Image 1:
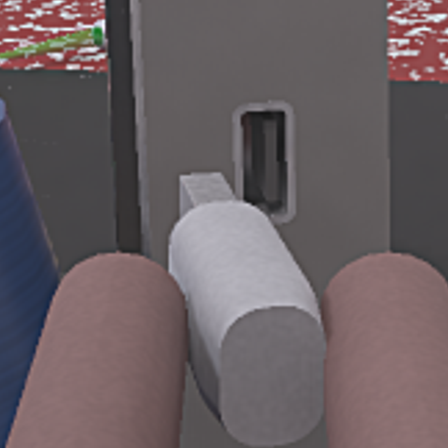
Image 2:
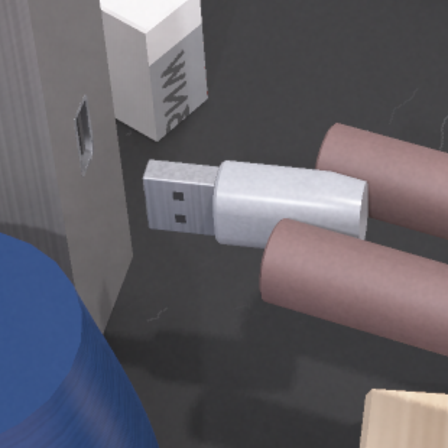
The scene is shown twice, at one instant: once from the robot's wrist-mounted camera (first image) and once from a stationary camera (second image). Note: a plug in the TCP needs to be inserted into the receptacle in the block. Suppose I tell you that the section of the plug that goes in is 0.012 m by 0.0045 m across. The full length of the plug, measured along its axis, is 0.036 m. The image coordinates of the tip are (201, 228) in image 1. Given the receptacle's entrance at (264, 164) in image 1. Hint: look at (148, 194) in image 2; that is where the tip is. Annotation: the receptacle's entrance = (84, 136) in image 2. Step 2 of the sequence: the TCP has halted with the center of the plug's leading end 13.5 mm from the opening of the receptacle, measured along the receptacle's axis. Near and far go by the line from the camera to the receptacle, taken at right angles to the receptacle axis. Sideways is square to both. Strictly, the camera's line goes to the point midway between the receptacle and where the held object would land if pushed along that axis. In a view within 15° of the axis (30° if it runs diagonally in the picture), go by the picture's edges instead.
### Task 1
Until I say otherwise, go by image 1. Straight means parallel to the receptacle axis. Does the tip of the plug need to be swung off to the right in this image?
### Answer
Yes.
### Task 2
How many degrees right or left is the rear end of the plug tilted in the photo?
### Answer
3° right.
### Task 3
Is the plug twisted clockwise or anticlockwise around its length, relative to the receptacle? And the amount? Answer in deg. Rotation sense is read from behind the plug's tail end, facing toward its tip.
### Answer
2° clockwise
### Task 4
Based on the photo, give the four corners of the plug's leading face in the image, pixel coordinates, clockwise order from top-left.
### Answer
(179, 174), (222, 171), (223, 281), (180, 284)
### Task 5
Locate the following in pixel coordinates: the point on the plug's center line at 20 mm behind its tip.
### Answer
(237, 302)
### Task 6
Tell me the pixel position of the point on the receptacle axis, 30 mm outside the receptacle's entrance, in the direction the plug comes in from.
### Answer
(314, 262)
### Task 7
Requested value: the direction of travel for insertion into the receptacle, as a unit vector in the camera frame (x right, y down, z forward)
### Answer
[-0.15, -0.22, 0.96]
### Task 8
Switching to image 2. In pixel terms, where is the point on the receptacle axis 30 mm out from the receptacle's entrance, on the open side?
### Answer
(258, 162)
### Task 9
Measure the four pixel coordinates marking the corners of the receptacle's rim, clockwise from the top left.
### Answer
(85, 98), (92, 151), (83, 173), (75, 119)
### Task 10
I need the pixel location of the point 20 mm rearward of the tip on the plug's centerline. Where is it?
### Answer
(268, 207)
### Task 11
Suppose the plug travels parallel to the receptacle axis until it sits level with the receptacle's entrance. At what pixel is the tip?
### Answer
(69, 182)
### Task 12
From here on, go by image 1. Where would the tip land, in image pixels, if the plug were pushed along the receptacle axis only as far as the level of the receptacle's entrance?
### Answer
(187, 186)
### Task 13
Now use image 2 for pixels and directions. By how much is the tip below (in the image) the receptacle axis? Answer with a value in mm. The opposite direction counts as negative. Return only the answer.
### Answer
8
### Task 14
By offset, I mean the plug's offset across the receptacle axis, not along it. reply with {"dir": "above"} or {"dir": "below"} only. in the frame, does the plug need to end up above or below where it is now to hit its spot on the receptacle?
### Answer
{"dir": "above"}
